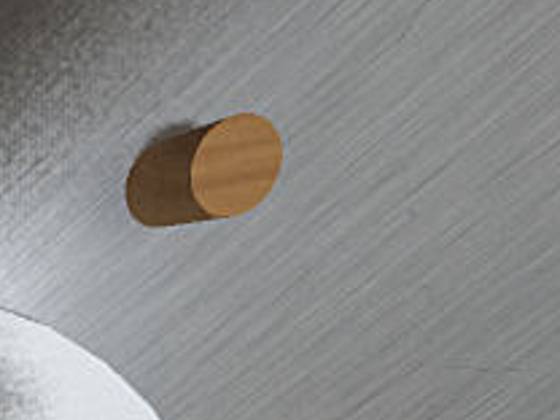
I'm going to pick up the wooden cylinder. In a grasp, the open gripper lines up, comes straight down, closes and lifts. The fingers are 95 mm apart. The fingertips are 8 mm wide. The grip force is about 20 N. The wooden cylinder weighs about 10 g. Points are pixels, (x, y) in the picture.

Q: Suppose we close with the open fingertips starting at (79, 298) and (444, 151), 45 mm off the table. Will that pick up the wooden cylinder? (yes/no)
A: no
